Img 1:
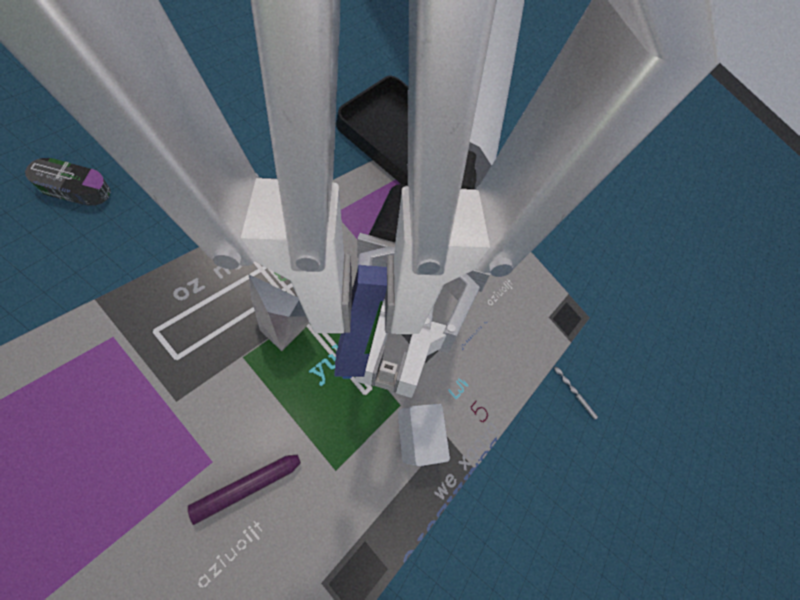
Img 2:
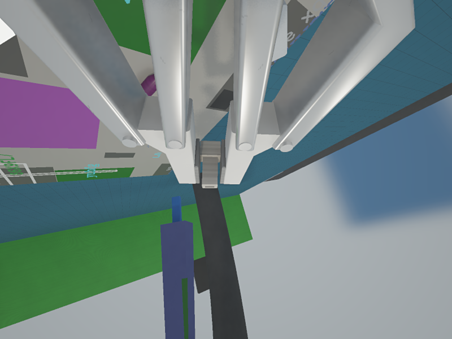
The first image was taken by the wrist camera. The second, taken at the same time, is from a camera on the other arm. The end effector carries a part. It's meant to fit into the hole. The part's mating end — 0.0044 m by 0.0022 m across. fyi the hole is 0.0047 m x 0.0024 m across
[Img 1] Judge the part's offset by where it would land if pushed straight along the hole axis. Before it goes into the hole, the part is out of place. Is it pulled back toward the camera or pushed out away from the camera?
Pulled back
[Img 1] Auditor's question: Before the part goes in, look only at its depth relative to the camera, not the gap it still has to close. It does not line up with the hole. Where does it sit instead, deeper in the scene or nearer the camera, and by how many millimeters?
Nearer the camera, 6 mm
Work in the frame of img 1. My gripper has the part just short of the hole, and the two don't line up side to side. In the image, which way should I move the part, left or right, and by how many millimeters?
Right, 20 mm
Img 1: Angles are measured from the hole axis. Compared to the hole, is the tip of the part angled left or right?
Left.
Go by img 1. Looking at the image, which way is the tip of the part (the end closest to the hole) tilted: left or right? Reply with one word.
left
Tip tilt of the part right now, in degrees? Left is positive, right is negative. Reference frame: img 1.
+7°
